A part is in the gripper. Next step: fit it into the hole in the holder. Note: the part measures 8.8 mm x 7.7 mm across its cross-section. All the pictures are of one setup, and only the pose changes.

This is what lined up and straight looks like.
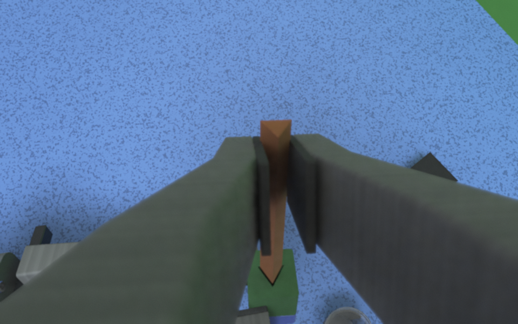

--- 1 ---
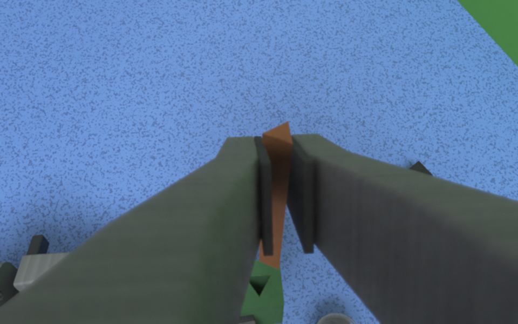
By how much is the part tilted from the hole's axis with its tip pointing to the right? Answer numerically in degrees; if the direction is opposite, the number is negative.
-0.8
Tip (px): (271, 260)
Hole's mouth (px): (258, 282)
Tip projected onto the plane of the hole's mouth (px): (271, 272)

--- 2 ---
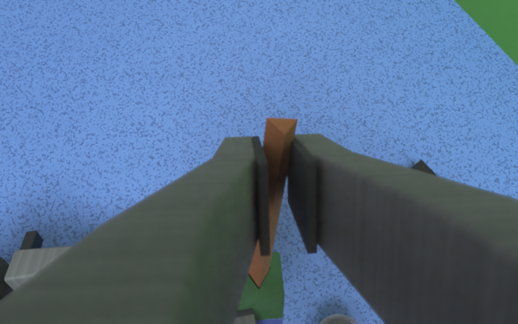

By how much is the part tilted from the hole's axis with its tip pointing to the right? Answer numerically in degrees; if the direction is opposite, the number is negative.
-5.6
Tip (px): (258, 276)
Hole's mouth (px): (257, 275)
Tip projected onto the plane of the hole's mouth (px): (258, 278)

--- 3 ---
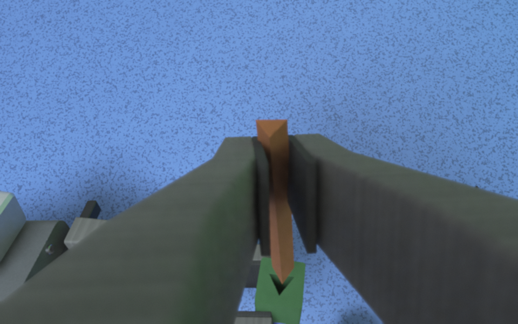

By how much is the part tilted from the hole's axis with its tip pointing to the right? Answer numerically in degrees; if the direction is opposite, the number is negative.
4.8
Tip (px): (282, 272)
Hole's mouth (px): (280, 281)
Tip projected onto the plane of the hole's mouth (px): (281, 287)

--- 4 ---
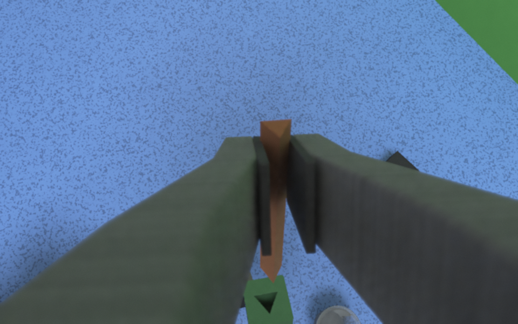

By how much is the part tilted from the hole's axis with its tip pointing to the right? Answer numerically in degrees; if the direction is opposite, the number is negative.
-1.5
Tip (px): (271, 272)
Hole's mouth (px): (267, 300)
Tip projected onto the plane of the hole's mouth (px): (272, 299)

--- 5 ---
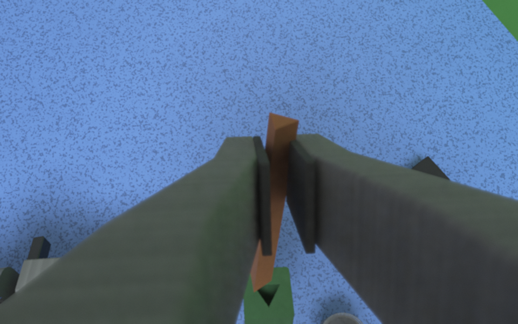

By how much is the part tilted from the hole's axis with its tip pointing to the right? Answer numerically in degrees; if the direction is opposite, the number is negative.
-4.6
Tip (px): (258, 282)
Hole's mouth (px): (267, 291)
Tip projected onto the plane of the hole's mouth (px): (258, 292)

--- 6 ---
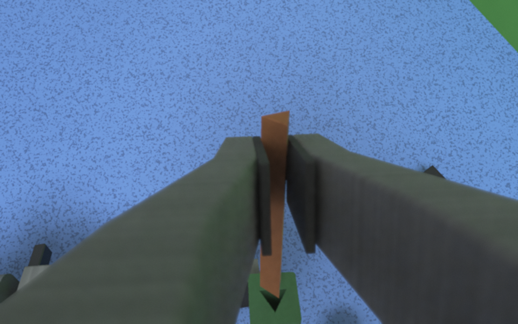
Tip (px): (273, 287)
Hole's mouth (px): (273, 297)
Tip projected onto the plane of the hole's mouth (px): (272, 296)

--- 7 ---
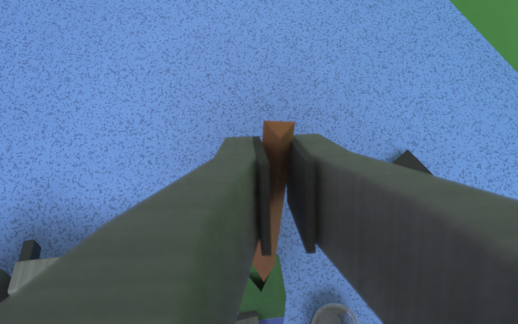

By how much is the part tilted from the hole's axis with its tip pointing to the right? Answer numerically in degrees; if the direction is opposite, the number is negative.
-2.9
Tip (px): (263, 270)
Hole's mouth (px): (259, 277)
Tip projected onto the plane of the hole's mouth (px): (263, 280)
